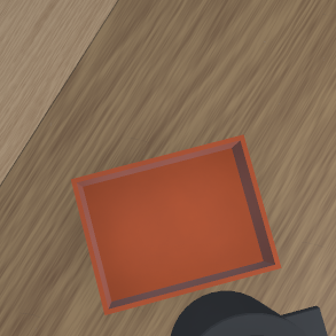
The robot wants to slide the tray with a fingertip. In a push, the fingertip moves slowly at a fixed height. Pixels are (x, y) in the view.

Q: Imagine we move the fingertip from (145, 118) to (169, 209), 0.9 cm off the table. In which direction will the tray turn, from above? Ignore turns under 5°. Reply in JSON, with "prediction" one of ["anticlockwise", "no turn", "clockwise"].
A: {"prediction": "no turn"}
